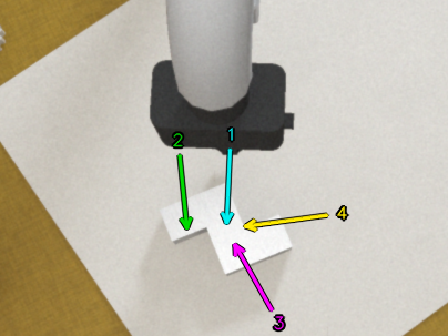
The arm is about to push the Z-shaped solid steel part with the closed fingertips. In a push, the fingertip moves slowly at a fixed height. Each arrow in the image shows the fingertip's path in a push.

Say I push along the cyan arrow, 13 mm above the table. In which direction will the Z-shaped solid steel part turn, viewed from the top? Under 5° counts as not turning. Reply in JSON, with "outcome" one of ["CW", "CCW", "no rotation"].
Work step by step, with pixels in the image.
The push goes from (230, 149) to (226, 222).
In the image, it goes mostly down.
The center of mass is at (226, 230).
The push's line passes through the center of mass.
Pushing down, through the center of mass, slides it with almost no turn.
Answer: {"outcome": "no rotation"}
